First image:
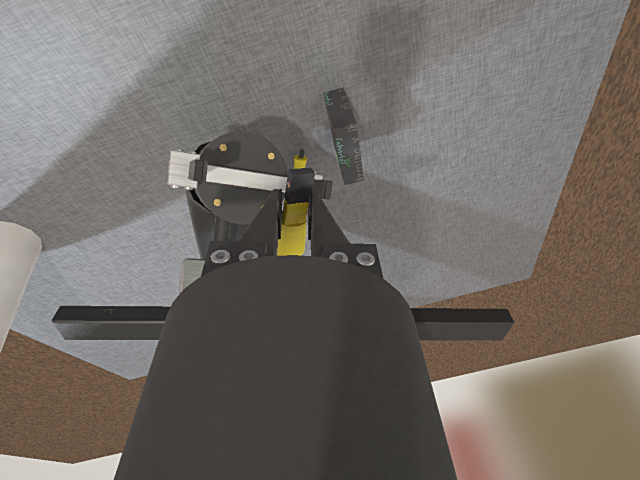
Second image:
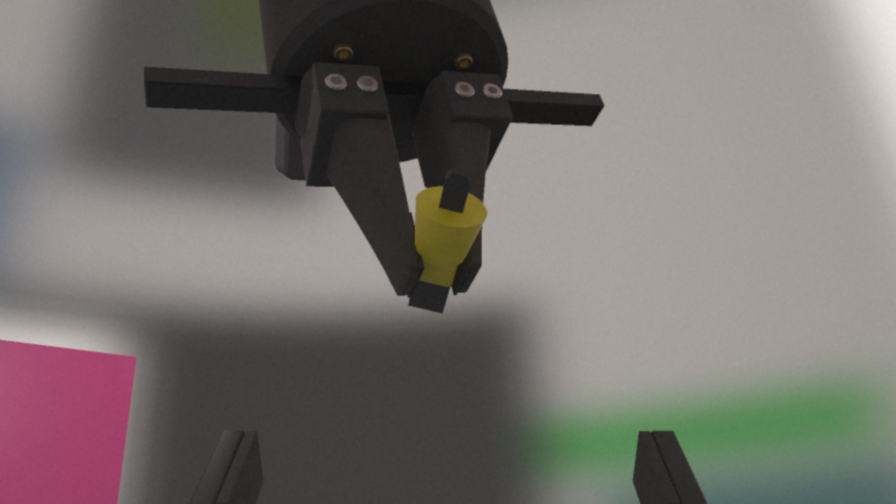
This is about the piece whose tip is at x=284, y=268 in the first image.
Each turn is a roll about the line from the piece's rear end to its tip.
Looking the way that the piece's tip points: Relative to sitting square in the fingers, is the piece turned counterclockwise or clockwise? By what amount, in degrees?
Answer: 23 degrees counterclockwise
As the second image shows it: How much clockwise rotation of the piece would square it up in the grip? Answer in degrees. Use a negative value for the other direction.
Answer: -23
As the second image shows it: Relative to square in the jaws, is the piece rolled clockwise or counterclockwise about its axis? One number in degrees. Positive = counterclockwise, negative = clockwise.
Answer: -23
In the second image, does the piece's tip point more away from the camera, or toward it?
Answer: toward
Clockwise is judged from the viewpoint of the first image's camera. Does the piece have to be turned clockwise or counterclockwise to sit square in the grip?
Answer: clockwise
